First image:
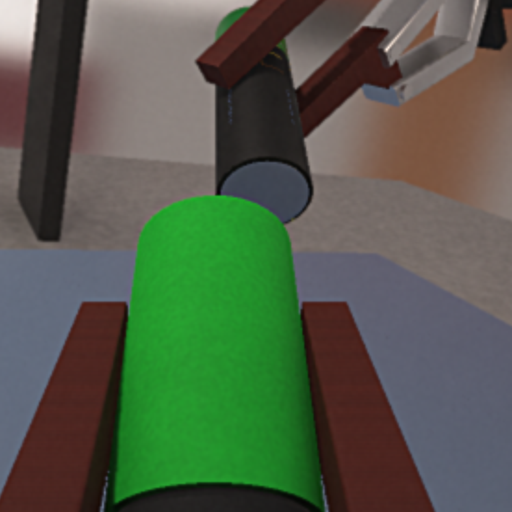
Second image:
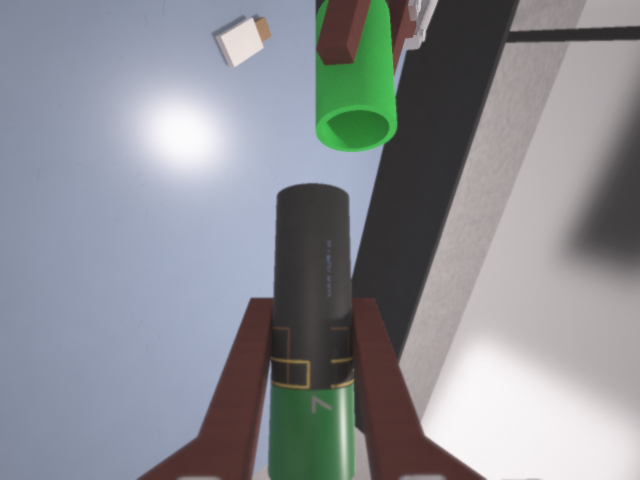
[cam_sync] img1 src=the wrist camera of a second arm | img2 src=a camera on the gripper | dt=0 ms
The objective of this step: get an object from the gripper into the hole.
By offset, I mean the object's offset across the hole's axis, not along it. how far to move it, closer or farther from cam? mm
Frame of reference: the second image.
farther, 6.4 mm
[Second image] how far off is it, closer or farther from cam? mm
closer, 6.4 mm
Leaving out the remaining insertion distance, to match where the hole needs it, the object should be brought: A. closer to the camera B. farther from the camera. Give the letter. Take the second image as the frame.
B
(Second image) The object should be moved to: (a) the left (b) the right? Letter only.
b
